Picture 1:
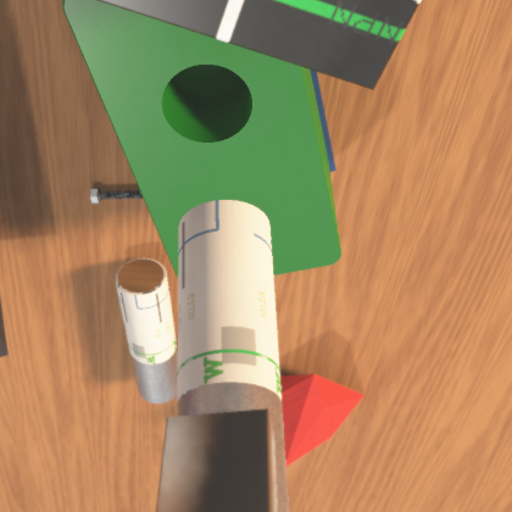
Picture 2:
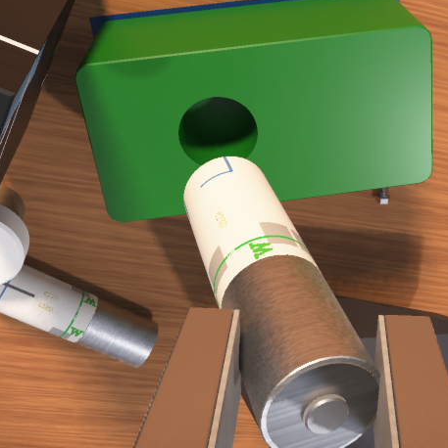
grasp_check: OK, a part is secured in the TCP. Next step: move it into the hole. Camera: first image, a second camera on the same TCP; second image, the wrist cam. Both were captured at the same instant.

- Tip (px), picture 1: [224, 227]
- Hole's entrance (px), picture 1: [207, 105]
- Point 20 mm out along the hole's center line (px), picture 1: [205, 157]
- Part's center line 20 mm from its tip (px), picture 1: [226, 312]
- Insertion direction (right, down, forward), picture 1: [0.00, -0.74, 0.68]
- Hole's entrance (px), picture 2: [218, 133]
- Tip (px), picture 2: [225, 194]
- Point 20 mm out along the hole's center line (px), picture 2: [219, 165]
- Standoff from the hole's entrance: 42 mm
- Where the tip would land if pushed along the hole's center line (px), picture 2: [223, 120]
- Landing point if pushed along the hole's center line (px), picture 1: [224, 108]

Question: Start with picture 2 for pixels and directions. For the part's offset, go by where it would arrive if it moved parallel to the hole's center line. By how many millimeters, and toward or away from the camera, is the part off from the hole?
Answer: 4 mm toward the camera.

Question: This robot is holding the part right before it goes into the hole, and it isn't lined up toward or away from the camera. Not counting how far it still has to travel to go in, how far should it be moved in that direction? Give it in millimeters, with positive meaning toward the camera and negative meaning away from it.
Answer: -4 mm

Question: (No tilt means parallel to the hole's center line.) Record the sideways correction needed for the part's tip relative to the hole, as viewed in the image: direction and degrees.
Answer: Right, 10.9°

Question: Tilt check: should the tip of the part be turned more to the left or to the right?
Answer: right

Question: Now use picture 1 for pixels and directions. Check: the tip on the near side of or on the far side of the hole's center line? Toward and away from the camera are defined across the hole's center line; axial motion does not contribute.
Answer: Far side
